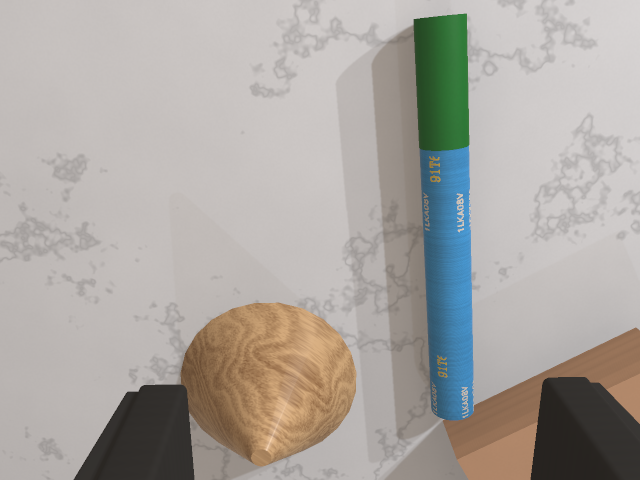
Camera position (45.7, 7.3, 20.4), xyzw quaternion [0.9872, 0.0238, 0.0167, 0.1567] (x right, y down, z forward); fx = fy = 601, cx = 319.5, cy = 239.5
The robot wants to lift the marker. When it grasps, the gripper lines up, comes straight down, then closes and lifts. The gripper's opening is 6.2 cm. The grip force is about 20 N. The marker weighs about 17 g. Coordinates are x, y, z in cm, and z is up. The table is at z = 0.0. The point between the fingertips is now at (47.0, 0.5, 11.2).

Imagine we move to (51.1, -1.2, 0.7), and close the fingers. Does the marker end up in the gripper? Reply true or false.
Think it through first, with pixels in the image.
Open fingertips: (359, 304) and (531, 301)
Their height above the table: 0.7 cm
Way in: clear.
The fingers overlap it by 0.9 cm from their tips.
Width at the pads: 1.7 cm
Once gripped, the pads press on it head-on.
Weight: about 17 g
Center of mass: (446, 231), 2.7 cm horizontally from the middle of where it's gripped
The pads can hold that.
Answer: true

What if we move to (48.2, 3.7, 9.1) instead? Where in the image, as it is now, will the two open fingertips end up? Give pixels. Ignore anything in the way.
(270, 242) and (581, 238)

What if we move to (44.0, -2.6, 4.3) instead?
(131, 385) and (336, 382)
